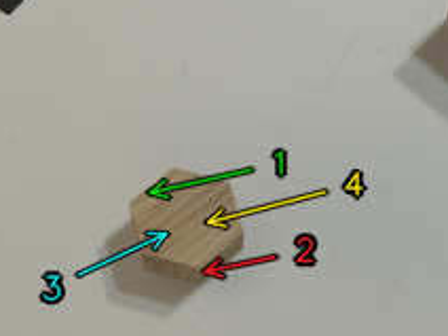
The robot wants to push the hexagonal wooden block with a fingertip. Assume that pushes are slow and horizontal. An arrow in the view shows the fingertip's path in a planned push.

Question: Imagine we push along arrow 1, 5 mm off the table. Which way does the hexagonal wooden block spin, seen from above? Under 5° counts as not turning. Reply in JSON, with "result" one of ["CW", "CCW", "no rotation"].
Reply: {"result": "CCW"}

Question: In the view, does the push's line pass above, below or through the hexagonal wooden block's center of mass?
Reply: Above it
